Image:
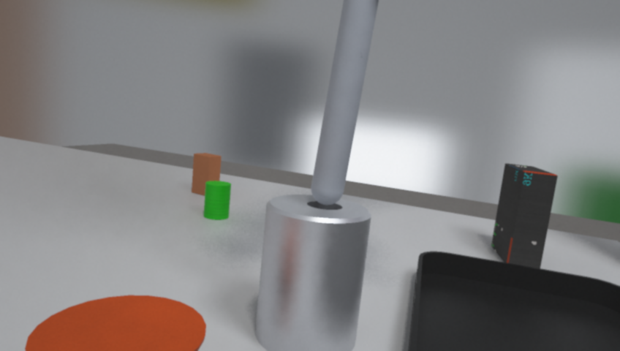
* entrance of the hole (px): [324, 205]
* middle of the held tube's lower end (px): [324, 204]
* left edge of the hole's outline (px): [306, 203]
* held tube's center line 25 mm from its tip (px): [334, 151]
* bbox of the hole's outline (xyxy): [306, 201, 342, 209]
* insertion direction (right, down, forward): [-0.10, 0.98, 0.15]
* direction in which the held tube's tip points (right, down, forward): [-0.17, 0.98, 0.13]
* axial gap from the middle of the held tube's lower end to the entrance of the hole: 1 mm
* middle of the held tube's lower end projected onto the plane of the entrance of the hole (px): [324, 206]
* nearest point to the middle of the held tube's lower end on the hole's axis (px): [324, 203]
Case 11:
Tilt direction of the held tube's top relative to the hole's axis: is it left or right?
right
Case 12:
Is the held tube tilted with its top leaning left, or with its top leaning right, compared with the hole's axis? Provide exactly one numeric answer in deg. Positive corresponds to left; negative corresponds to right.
-4
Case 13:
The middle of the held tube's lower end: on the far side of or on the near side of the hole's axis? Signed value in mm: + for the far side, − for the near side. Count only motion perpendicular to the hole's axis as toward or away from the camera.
-2
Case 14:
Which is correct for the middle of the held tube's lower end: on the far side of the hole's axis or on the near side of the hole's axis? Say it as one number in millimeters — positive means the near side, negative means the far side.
2
